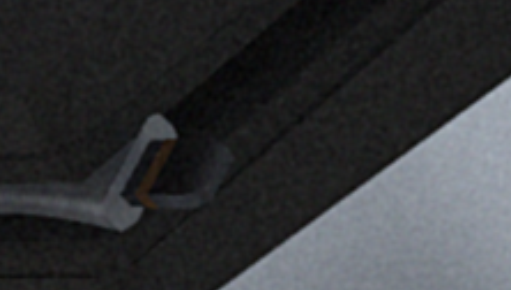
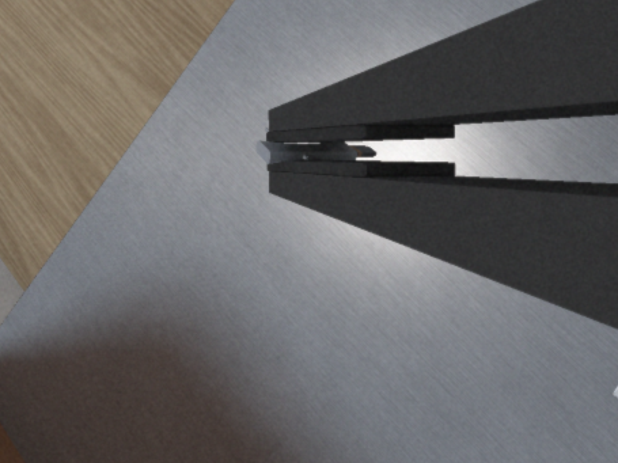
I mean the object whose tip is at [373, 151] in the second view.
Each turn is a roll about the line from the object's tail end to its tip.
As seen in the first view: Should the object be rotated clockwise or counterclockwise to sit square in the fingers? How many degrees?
clockwise, 23°
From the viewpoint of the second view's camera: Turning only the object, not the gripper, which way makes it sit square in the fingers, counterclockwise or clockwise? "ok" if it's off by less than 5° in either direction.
counterclockwise
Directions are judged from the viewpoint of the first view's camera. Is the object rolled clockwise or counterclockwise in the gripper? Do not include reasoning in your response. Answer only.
counterclockwise
